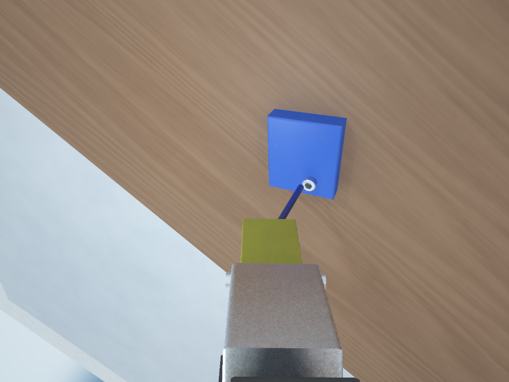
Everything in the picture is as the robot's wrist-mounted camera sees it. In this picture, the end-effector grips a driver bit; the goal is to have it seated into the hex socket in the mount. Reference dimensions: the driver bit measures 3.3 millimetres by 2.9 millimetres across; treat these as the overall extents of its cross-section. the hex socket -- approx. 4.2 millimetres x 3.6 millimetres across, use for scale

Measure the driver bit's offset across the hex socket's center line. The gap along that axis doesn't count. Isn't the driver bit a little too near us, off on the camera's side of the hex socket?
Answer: No

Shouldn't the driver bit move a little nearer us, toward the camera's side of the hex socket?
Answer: Yes

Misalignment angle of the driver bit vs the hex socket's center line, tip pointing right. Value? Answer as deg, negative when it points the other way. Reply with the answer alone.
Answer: 1

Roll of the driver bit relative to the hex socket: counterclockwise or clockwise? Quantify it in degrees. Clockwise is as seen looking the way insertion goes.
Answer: Hard to tell from this view: somewhere between 28° clockwise and 18° counterclockwise. I'd look again from closer, or from another side.

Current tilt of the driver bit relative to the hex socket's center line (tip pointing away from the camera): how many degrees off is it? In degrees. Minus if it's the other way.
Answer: -1
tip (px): (301, 186)
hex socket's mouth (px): (308, 186)
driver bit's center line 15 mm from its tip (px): (291, 203)
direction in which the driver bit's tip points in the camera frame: [0.43, -0.55, 0.72]
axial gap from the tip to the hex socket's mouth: 1.9 mm
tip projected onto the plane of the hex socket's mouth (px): (302, 184)
